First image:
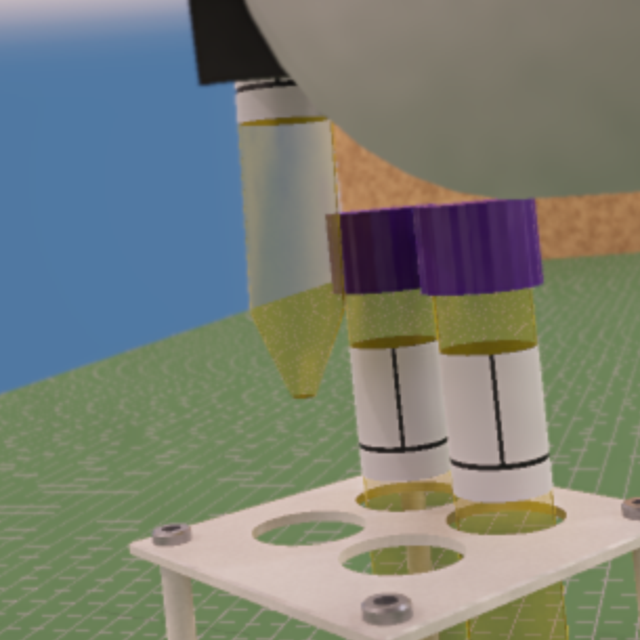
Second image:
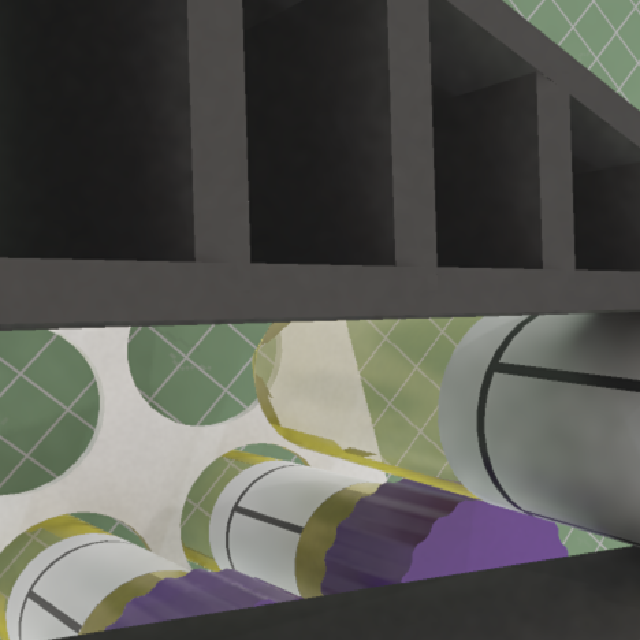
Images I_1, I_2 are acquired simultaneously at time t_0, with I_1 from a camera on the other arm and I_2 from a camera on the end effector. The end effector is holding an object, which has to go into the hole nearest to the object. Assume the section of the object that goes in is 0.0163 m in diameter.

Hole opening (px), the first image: (309,527)
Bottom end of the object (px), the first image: (303,396)
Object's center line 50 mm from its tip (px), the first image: (284,104)
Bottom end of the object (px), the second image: (269,361)
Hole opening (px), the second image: (208,349)
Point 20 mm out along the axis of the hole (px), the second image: (276,354)
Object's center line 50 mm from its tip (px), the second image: (547,408)
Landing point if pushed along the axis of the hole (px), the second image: (191,354)
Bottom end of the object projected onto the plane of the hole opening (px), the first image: (317,529)
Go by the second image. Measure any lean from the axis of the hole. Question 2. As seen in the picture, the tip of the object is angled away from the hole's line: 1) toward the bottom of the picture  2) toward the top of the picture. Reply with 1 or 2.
2
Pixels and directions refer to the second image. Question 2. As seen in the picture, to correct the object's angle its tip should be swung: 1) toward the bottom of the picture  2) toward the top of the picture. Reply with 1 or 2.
1
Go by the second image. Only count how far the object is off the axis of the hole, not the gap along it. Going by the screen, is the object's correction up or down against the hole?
The correction is up on the screen.
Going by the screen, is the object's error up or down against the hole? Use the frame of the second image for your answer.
The error is down on the screen.
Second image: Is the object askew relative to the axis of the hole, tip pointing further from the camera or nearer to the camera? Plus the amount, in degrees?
0°
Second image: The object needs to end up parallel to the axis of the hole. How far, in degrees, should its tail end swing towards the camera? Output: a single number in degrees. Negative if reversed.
0
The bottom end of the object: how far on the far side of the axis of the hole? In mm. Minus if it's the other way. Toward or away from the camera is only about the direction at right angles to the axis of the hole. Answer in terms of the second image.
-2
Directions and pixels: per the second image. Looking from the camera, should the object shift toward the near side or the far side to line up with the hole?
Far side
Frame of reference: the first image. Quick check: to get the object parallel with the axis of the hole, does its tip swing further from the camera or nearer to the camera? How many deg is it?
Further, 1°
